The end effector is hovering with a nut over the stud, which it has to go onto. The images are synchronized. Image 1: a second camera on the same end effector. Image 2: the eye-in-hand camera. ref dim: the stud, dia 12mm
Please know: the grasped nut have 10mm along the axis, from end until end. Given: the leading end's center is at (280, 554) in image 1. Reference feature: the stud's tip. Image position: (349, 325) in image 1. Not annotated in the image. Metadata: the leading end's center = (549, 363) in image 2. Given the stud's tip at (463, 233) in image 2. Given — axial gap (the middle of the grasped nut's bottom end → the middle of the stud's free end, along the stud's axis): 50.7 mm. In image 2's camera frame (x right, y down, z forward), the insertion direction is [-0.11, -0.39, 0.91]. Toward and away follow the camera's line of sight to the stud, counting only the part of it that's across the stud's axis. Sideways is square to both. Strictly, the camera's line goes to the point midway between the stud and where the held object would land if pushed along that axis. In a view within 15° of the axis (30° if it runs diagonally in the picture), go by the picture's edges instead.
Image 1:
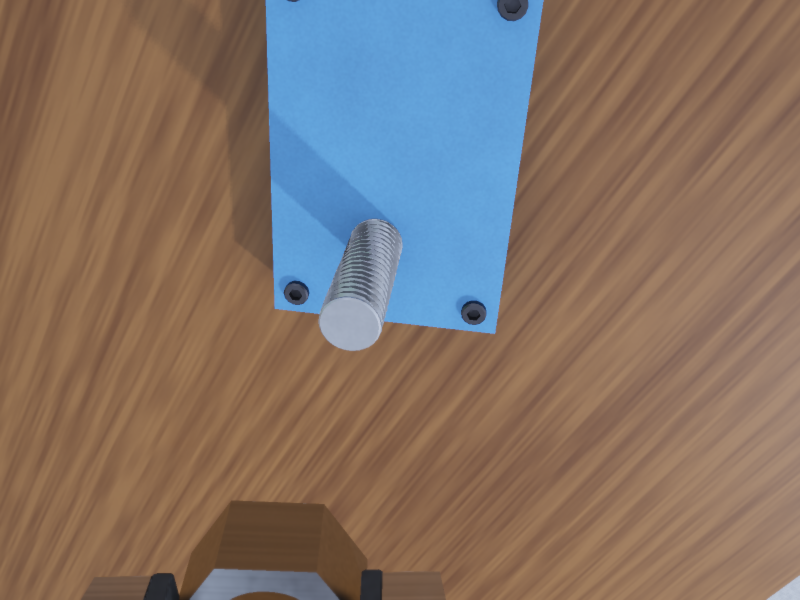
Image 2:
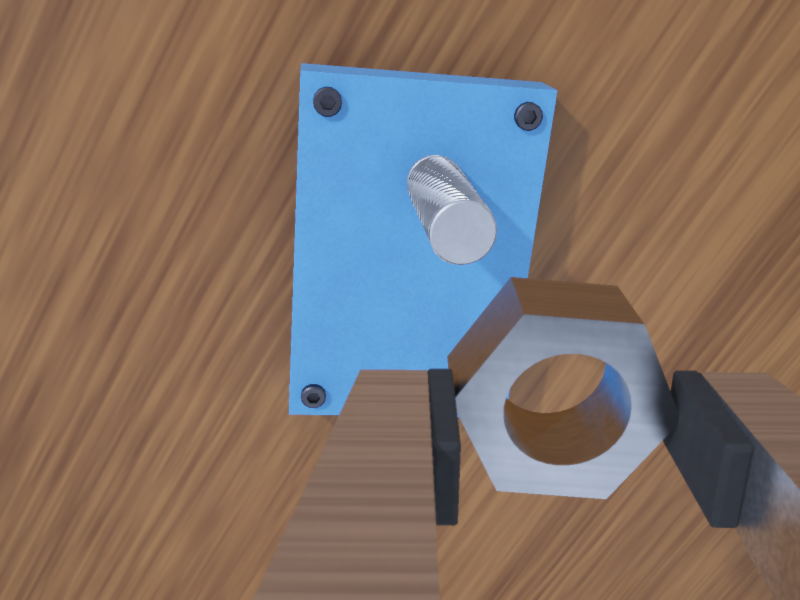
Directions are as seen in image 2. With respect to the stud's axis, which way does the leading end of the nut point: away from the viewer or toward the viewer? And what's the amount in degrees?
Away, 4.7°
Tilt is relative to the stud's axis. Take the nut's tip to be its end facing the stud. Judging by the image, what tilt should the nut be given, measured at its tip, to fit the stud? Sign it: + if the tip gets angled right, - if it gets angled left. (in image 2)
-4.9°
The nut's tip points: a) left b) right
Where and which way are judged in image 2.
b
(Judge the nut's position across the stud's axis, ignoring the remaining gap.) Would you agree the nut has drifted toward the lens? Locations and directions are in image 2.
Yes
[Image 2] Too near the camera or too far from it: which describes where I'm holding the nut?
Too near the camera.
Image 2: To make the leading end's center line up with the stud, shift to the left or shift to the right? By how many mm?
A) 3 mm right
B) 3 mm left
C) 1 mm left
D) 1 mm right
C
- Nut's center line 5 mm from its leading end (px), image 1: (274, 587)
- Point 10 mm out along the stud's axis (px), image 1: (339, 357)
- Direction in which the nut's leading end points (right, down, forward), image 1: [-0.01, -0.53, 0.85]
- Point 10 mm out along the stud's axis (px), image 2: (475, 253)
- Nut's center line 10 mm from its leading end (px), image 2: (566, 410)
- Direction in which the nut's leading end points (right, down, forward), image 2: [0.00, -0.37, 0.93]
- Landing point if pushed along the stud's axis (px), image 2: (464, 221)
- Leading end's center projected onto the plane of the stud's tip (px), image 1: (349, 335)
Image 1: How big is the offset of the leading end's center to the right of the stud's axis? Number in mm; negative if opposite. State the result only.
1
